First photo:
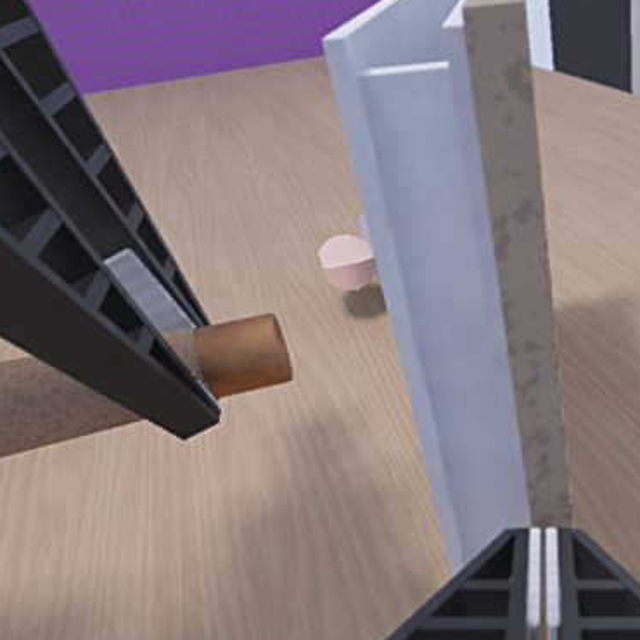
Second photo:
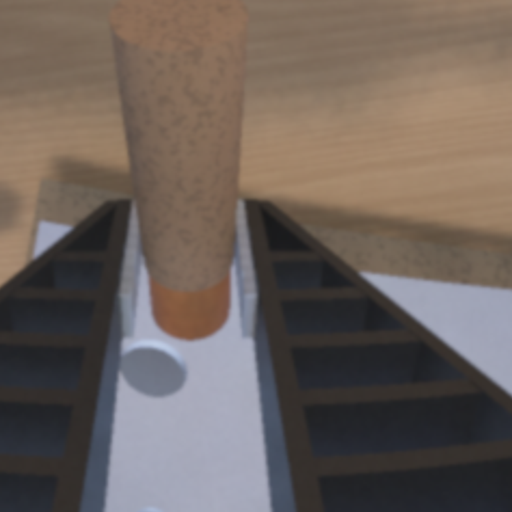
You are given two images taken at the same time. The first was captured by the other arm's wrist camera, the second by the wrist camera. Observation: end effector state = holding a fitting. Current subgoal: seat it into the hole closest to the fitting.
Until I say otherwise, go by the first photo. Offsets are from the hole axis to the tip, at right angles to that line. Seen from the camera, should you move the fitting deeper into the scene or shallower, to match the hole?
Deeper

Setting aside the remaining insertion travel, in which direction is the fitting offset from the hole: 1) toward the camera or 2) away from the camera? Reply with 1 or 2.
1

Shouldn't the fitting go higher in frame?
No

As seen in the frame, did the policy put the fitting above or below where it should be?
Above

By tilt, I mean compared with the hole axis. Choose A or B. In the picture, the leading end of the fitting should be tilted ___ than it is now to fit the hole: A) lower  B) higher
A

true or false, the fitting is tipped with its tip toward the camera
false

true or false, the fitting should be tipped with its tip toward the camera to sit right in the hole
true

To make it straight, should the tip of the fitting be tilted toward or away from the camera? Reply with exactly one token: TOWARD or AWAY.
TOWARD
